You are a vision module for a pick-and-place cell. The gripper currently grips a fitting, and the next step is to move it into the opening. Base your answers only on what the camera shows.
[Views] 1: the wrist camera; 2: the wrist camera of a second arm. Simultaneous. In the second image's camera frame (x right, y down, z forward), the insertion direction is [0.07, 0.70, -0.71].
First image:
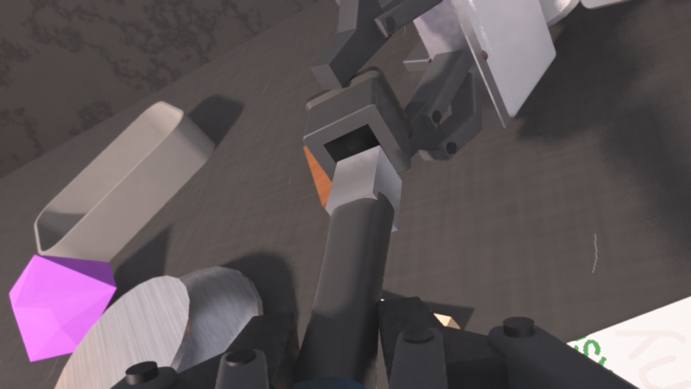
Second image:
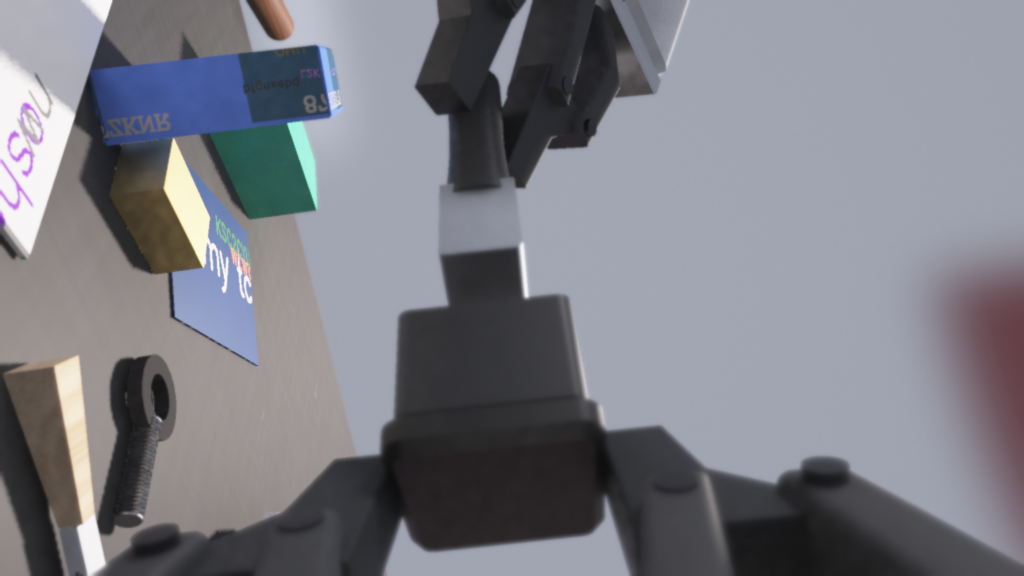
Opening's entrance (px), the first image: (357, 153)
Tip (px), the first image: (370, 170)
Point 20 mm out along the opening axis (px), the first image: (355, 193)
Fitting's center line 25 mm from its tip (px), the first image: (359, 232)
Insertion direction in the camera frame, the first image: [0.05, -0.60, 0.79]
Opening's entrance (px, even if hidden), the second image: (491, 355)
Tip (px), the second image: (484, 281)
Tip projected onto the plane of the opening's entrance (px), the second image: (488, 336)
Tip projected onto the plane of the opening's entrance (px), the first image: (370, 147)
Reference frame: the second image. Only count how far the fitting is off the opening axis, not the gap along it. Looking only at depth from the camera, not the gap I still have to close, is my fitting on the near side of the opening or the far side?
It's on the near side.
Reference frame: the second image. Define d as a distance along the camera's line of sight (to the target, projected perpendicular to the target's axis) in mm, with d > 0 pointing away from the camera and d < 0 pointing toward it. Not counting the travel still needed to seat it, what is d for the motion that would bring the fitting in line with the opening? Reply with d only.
4
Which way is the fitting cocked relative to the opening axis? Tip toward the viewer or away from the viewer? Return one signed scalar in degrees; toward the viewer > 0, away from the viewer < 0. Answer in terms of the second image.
+5.7
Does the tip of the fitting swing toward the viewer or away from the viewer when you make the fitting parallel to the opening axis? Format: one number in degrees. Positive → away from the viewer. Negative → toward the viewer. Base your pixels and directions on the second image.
+5.7
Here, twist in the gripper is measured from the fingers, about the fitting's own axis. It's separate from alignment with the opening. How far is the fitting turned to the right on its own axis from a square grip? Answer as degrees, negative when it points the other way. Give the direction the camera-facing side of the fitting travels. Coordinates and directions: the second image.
+24.3
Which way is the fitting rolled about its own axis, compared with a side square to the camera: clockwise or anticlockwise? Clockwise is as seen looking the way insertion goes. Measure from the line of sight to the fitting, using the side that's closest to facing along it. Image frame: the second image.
Clockwise
